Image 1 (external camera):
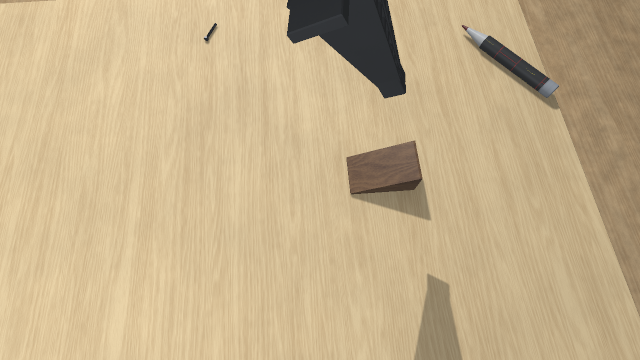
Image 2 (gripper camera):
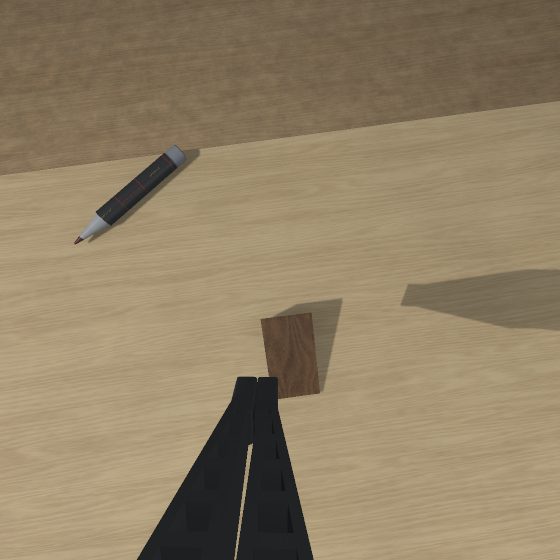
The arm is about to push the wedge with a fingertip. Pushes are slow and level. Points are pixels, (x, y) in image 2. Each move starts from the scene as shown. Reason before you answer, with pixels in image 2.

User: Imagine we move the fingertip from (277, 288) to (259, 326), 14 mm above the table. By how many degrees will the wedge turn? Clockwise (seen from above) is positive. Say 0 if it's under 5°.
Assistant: Center of mass: (289, 346)
Looking along the push, its line passes 26 mm right of the center of mass.
Pushing on the right turns it counterclockwise.
Answer: -30

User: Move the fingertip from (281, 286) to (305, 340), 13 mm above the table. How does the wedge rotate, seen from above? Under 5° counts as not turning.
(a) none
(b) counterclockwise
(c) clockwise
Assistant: Center of mass: (289, 346)
Looking along the push, its line passes 13 mm left of the center of mass.
Pushing on the left turns it clockwise.
Answer: c

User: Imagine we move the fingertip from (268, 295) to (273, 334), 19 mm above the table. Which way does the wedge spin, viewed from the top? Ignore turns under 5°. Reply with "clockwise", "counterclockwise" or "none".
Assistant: Center of mass: (289, 346)
Looking along the push, its line passes 11 mm right of the center of mass.
Pushing on the right turns it counterclockwise.
Answer: counterclockwise

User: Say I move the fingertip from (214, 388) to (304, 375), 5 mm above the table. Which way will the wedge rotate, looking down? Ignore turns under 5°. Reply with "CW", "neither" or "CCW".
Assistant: Center of mass: (289, 346)
Looking along the push, its line passes 23 mm right of the center of mass.
Pushing on the right turns it counterclockwise.
Answer: CCW

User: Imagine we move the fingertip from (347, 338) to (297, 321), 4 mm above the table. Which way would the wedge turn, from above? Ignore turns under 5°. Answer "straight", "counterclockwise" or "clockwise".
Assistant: Center of mass: (289, 346)
Looking along the push, its line passes 20 mm right of the center of mass.
Pushing on the right turns it counterclockwise.
Answer: counterclockwise
